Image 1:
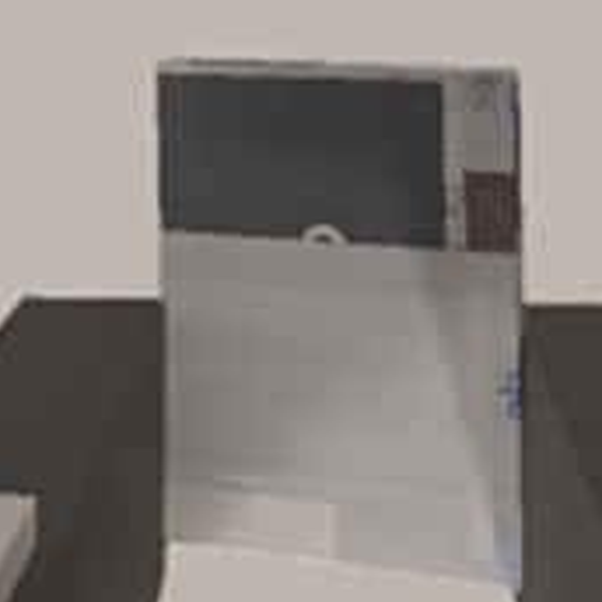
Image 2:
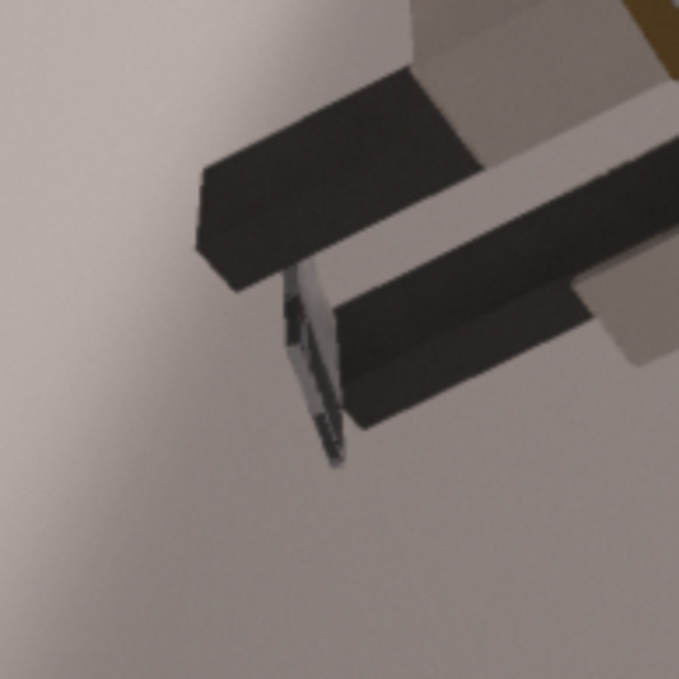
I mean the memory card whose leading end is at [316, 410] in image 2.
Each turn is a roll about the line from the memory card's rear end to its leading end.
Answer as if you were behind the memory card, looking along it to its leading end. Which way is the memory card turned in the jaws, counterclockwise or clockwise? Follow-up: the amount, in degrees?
18.2° counterclockwise
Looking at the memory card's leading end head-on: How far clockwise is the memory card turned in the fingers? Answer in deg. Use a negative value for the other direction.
18.2
